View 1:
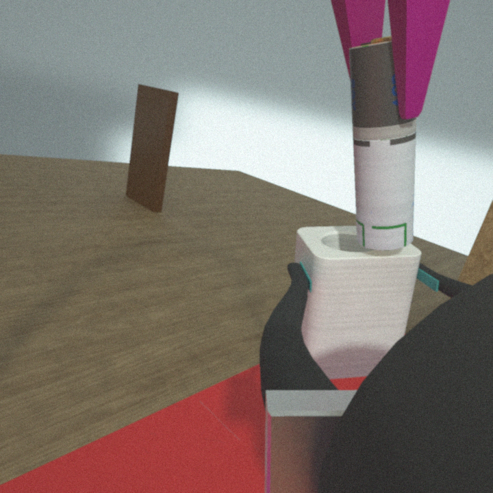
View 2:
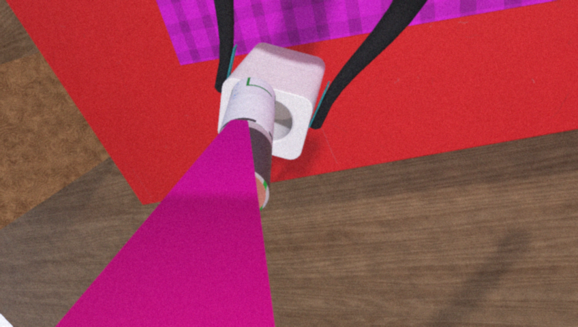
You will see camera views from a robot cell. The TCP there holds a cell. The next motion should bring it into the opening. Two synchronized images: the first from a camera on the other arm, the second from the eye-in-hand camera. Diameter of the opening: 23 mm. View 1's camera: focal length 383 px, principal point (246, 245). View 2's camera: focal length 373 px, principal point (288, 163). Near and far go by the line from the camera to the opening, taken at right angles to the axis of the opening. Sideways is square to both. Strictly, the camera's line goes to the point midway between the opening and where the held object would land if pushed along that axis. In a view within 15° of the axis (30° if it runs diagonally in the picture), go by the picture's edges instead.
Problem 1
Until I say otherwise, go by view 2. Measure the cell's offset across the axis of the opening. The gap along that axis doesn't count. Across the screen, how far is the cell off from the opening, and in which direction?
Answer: 12.3 mm to the left

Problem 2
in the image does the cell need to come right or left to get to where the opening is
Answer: right

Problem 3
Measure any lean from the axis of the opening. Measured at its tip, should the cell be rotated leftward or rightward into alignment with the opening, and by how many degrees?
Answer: Rightward, 10°

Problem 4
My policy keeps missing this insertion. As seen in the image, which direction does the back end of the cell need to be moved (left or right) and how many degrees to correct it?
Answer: Left, 10 degrees

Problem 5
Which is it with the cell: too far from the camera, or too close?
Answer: Too close to the camera, 10.4 mm.
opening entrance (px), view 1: (348, 240)
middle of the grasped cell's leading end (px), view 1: (384, 239)
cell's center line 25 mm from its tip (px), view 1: (383, 177)
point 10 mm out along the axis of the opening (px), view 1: (351, 218)
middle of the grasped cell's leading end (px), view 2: (253, 98)
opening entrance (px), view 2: (269, 121)
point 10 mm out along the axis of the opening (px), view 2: (264, 131)
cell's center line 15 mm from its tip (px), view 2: (250, 112)
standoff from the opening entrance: 5.8 mm
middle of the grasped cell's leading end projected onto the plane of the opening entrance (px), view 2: (256, 93)
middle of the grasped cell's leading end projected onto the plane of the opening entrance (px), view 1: (382, 252)
